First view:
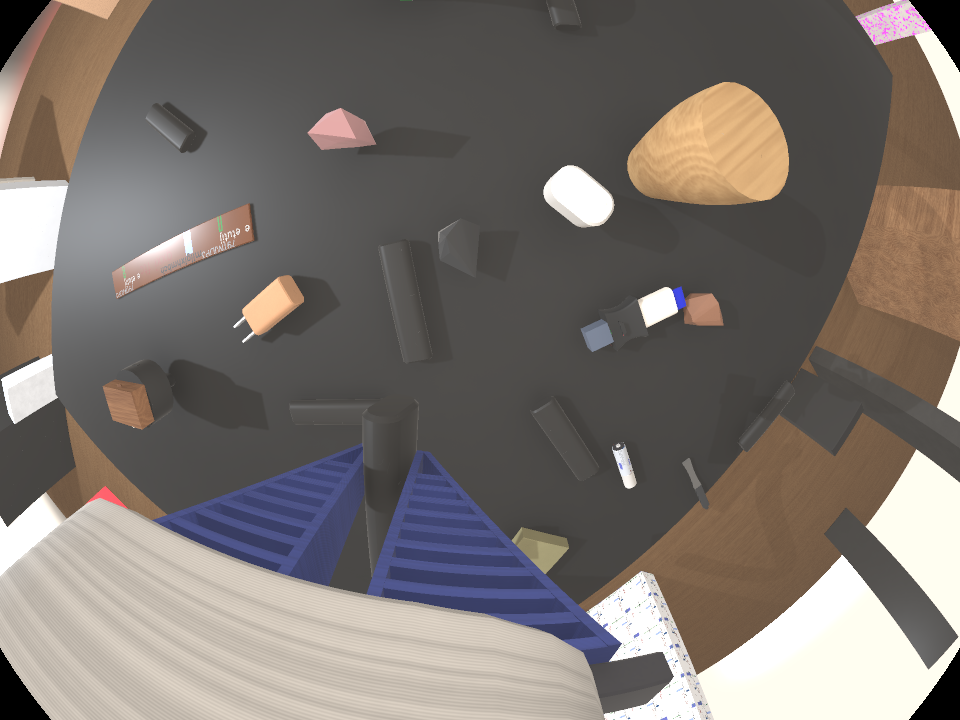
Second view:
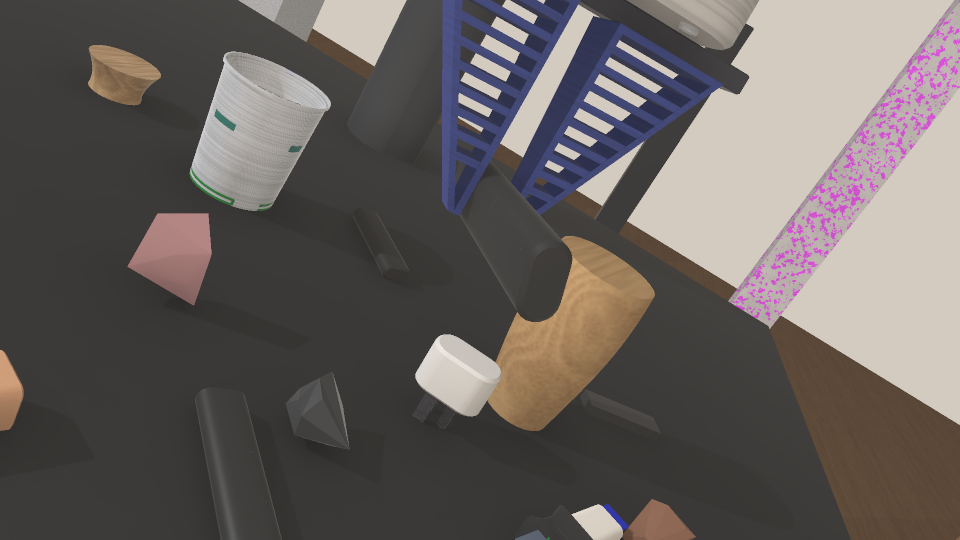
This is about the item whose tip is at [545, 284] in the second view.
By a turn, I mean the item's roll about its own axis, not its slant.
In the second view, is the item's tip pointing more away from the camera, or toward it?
toward
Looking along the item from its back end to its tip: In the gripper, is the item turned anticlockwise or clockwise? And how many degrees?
clockwise, 15°
